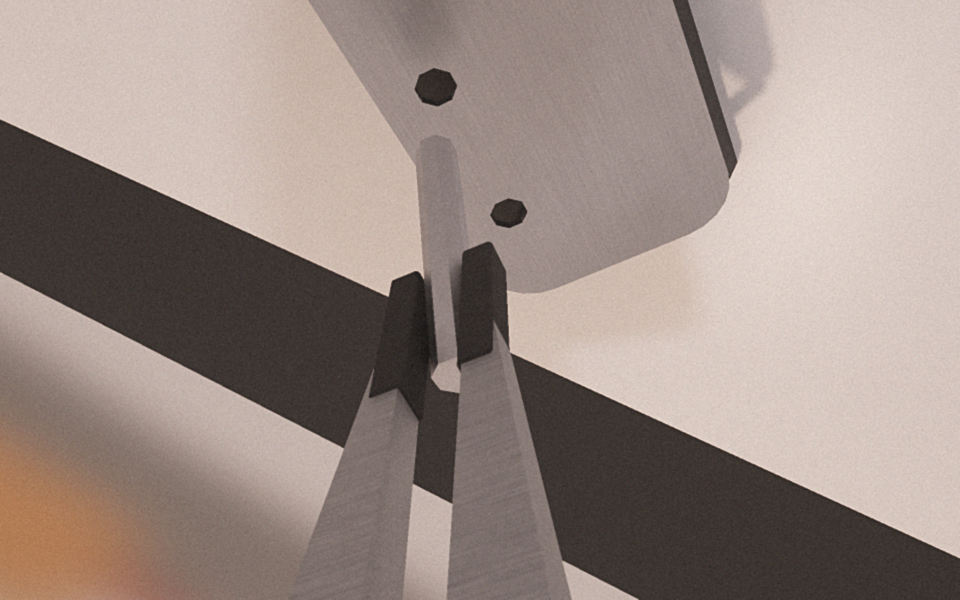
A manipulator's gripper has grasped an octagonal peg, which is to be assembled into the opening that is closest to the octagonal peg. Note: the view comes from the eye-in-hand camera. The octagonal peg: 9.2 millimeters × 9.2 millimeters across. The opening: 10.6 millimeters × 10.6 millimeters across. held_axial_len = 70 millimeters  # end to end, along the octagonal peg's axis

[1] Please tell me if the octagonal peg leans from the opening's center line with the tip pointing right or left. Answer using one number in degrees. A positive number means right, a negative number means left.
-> 0

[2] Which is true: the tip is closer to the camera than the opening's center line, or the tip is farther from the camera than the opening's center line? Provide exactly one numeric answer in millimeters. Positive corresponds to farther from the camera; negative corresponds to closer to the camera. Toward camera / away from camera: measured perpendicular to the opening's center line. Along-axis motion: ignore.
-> 0.1

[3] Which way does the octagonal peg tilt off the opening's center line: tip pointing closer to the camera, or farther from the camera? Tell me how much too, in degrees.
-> Closer, 1°
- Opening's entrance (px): (435, 87)
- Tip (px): (435, 152)
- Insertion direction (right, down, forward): [-0.10, -0.68, 0.72]
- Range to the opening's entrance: 23.0 cm
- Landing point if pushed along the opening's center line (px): (429, 88)
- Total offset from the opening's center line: 1.7 mm
